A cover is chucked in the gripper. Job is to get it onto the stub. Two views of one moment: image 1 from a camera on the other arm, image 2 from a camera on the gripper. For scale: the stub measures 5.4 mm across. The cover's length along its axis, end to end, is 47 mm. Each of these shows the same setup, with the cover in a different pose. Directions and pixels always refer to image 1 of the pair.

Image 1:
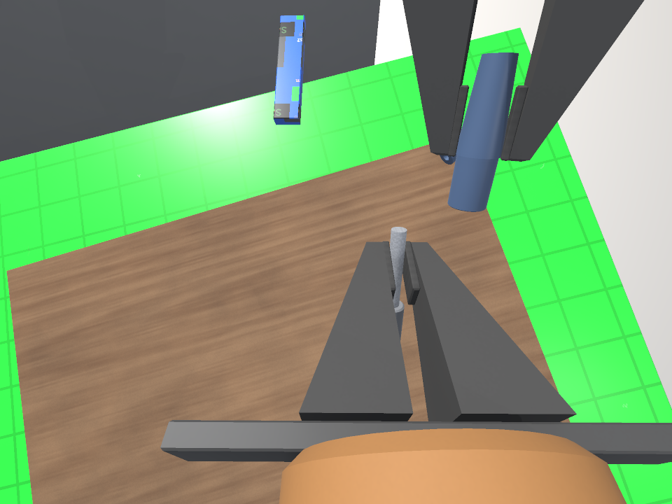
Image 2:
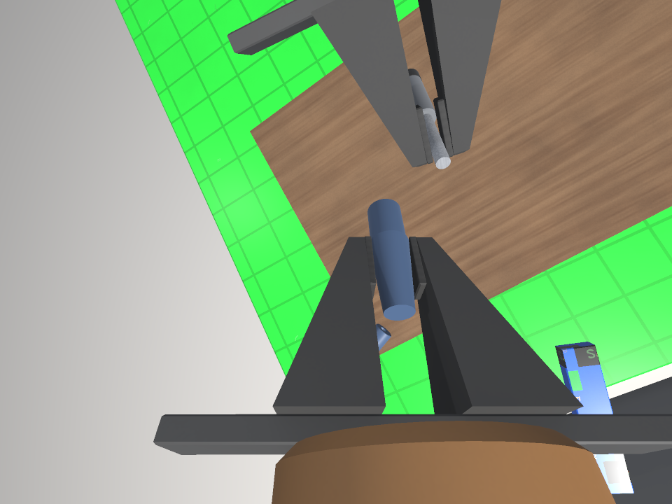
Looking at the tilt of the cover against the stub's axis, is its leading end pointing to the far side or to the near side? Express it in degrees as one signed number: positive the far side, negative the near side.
3

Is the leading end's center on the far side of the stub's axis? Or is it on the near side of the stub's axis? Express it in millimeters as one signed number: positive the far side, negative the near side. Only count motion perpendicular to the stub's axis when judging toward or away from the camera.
18

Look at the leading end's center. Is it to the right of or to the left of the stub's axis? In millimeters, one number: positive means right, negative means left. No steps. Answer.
22

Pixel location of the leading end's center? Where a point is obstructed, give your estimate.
(466, 205)

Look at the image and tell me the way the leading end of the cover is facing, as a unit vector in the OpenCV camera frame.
[-0.01, 0.88, 0.48]

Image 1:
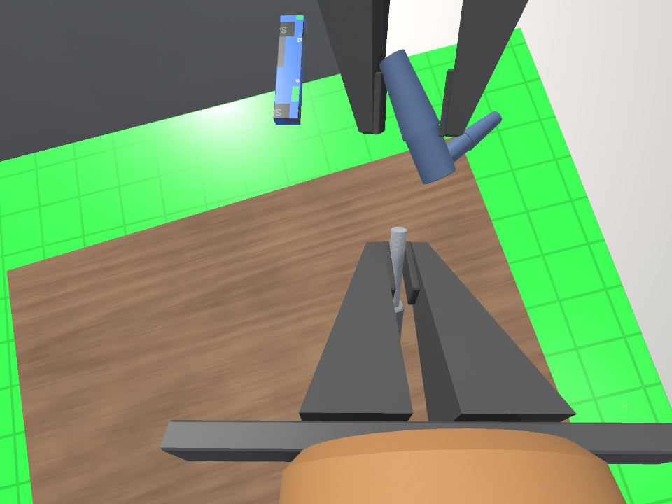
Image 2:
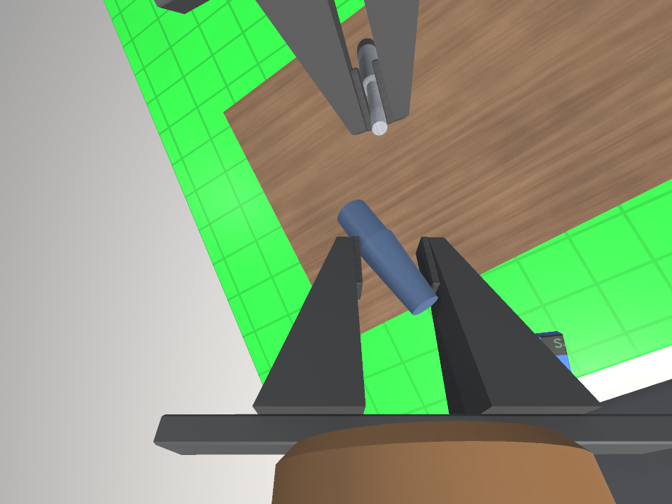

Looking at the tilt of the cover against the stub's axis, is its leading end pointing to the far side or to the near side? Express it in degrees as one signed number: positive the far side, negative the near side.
-5

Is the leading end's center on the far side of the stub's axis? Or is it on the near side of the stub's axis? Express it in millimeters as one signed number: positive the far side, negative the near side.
27

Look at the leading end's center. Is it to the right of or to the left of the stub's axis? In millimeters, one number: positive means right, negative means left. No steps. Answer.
12

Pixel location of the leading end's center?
(439, 177)

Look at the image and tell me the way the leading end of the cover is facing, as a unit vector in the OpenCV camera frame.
[0.44, 0.88, 0.20]

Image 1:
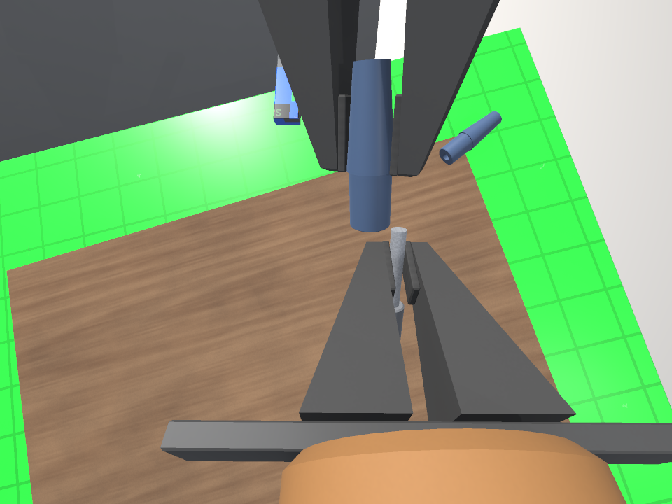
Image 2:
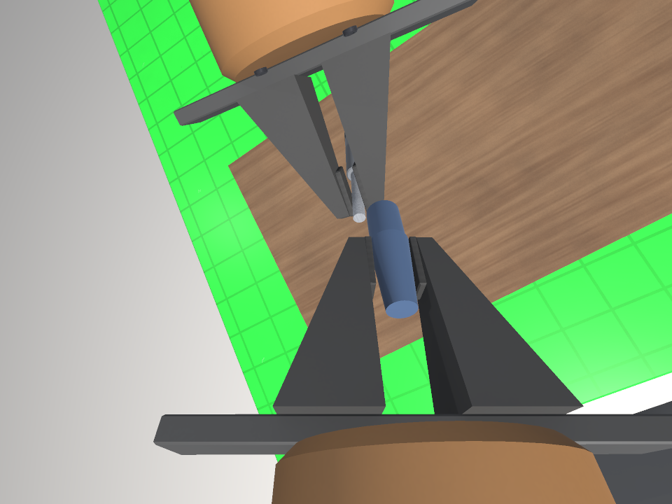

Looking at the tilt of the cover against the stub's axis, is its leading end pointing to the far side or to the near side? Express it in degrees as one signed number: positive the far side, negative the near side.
3

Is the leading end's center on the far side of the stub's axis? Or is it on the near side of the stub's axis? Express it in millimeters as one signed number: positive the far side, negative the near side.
-3

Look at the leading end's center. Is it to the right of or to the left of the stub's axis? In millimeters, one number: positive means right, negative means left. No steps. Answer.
-10

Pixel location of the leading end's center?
(369, 224)

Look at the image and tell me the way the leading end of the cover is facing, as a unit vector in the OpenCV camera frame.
[0.04, 0.88, 0.48]

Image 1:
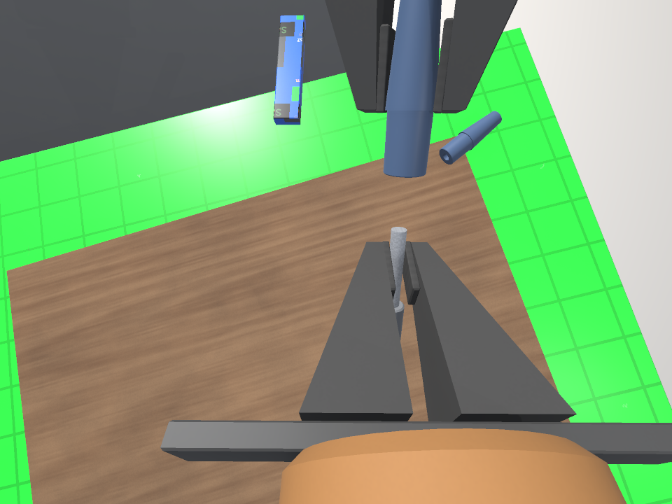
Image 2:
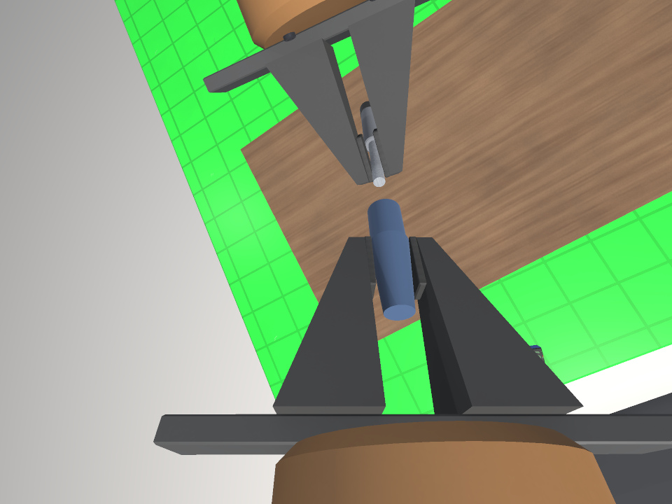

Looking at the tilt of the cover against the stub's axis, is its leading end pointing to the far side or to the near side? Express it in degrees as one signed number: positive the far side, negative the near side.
0

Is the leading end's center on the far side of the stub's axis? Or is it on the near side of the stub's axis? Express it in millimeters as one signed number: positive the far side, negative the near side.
0

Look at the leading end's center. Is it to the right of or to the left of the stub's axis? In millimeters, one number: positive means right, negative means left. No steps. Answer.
0

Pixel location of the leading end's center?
(404, 173)

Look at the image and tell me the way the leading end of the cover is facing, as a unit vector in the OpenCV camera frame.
[0.00, 0.90, 0.43]
